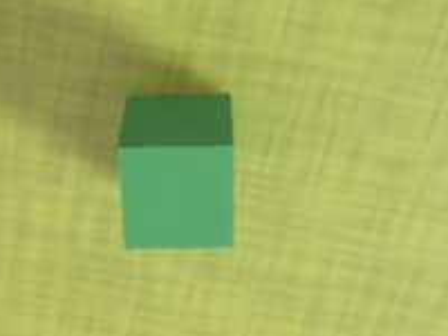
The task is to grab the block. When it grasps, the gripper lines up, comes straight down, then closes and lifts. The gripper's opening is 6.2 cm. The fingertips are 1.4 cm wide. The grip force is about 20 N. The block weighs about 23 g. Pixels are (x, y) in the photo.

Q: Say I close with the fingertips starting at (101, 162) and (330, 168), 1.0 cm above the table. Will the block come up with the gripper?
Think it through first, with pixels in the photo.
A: Way in: clear.
The fingers overlap it by 2.1 cm from their tips.
Width at the pads: 2.7 cm
Once gripped, the pads press on it head-on.
Weight: about 23 g
Center of mass: (179, 169), 0.1 cm horizontally from the middle of where it's gripped
The pads can hold that.
Answer: Yes.
